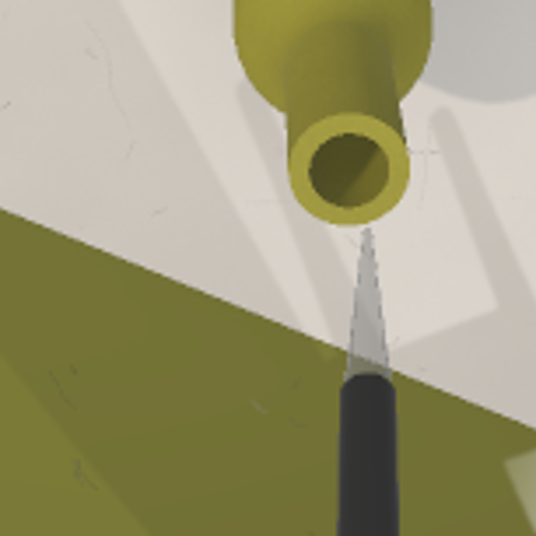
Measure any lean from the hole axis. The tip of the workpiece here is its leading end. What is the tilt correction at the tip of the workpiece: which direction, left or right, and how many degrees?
Left, 4°
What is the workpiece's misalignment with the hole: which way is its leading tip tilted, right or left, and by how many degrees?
Right, 4 degrees
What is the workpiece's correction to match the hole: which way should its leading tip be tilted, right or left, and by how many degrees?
Left, 4 degrees
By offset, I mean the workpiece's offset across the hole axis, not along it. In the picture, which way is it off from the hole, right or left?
right
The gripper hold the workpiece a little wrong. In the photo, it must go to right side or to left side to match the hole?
Left side
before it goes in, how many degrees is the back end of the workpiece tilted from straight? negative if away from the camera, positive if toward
-3°
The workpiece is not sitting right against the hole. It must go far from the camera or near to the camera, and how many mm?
Far from the camera, by 3.4 mm.
